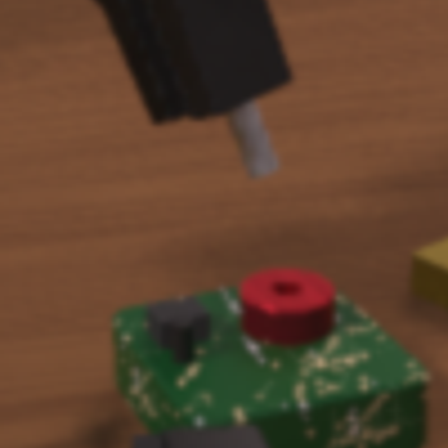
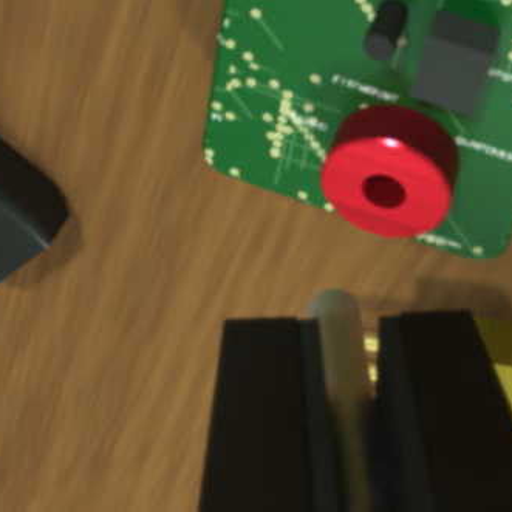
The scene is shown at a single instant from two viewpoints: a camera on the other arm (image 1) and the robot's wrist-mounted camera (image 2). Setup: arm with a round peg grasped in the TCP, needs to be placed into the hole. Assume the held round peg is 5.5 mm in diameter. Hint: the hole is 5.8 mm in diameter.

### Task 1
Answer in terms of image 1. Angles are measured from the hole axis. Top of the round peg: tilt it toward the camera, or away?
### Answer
Toward
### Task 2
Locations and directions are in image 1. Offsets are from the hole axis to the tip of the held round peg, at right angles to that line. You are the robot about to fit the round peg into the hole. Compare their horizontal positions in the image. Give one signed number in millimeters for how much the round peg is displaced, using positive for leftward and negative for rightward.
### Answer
+3.7 mm
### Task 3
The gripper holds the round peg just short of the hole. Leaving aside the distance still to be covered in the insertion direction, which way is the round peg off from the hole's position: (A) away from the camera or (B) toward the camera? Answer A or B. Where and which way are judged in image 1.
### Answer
B
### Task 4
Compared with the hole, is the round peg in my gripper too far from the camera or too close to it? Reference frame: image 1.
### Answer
It's too close to the camera.
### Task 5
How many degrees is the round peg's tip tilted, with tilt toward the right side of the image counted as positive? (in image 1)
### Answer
20°
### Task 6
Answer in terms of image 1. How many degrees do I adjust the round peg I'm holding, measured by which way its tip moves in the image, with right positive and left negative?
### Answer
-20°
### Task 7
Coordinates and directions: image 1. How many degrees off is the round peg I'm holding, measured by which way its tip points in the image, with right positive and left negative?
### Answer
20°
